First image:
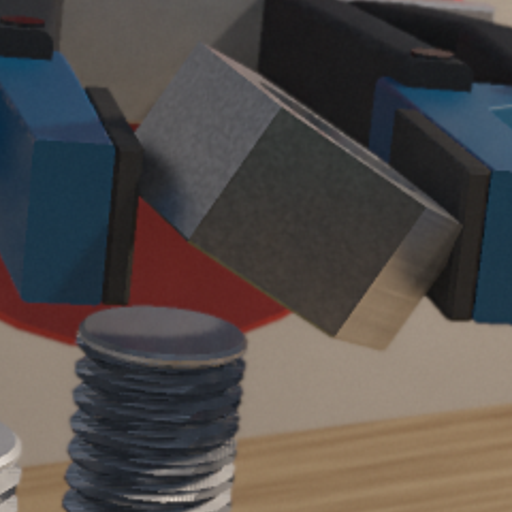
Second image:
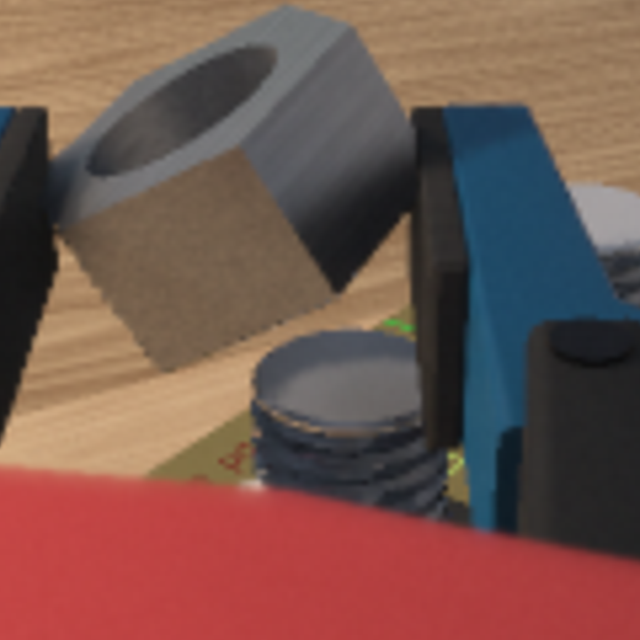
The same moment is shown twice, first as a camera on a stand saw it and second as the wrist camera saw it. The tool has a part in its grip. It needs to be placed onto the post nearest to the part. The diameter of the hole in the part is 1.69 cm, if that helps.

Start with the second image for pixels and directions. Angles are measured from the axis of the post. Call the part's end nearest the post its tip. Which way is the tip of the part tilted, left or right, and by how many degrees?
Right, 30 degrees
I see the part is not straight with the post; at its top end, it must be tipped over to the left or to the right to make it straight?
It must be tipped to the right.
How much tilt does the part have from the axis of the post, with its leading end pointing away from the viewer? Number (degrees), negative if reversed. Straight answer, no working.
+1
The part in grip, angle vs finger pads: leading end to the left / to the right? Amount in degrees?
30 degrees right
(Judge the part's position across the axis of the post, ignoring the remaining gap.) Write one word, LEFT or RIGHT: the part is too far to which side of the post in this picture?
LEFT
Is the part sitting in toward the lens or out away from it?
out
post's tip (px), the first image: (164, 329)
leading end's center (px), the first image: (248, 262)
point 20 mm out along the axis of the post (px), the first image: (185, 114)
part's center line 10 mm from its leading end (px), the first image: (313, 170)
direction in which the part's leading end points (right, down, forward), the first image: [-0.58, 0.82, 0.05]
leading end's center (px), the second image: (272, 249)
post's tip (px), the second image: (351, 373)
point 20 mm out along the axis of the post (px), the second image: (352, 131)
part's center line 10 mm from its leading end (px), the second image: (205, 147)
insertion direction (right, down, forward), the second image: [0.00, 0.92, 0.38]
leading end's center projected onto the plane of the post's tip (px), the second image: (274, 341)
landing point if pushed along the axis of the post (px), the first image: (239, 350)
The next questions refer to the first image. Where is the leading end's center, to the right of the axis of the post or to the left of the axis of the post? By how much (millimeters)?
7 mm right
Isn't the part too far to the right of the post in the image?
Yes
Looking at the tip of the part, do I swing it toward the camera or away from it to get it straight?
Away
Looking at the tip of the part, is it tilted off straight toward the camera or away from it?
Toward
